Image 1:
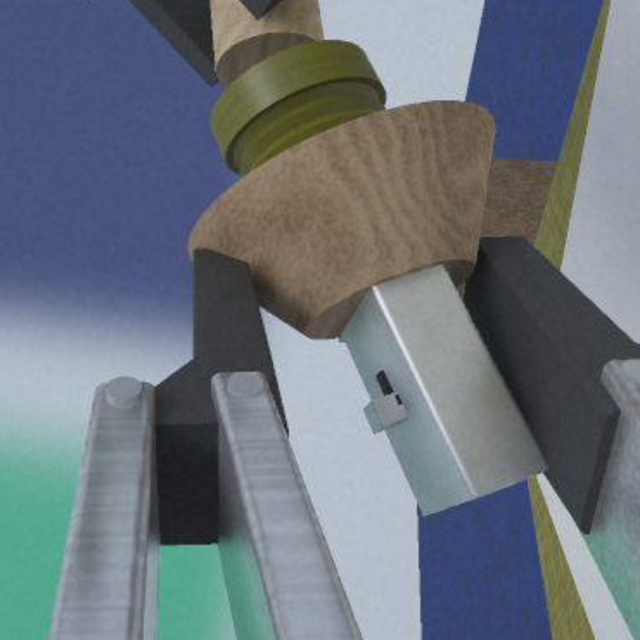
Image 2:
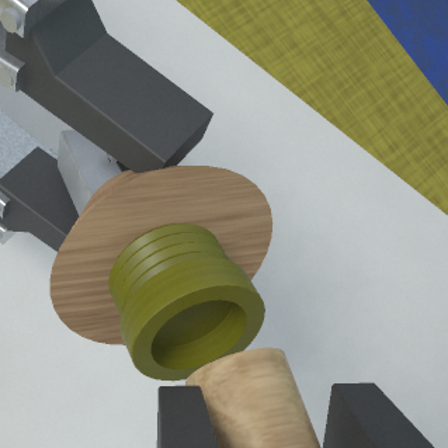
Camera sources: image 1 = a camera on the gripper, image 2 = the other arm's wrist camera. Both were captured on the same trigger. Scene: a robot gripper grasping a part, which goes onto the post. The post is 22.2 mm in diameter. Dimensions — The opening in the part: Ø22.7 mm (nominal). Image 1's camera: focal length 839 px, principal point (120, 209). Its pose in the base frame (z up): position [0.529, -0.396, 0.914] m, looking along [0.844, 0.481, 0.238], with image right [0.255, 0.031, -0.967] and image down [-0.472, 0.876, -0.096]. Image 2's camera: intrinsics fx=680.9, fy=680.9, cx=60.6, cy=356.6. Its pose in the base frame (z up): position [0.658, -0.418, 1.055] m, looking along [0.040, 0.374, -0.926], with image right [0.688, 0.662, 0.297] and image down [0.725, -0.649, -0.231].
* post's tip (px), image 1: (271, 66)
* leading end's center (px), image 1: (288, 94)
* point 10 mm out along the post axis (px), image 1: (276, 108)
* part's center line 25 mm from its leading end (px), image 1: (341, 205)
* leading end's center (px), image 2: (198, 336)
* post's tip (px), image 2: (234, 370)
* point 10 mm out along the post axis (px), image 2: (220, 330)
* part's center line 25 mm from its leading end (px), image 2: (160, 262)
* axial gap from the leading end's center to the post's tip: 0.99 cm
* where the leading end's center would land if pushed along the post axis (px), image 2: (212, 376)
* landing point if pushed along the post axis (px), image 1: (282, 52)
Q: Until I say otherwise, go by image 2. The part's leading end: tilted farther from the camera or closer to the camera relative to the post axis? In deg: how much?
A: 14° closer
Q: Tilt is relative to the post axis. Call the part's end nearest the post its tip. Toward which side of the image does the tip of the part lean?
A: Right
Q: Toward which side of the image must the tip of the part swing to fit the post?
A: Left
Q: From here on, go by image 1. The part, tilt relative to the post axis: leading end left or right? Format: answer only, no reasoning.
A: left
